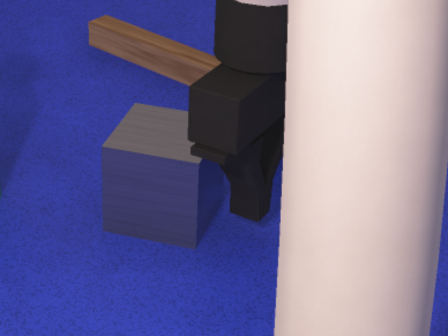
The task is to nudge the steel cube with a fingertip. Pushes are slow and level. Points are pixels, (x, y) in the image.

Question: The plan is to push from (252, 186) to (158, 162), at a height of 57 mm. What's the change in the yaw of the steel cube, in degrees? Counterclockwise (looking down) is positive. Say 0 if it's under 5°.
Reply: -33
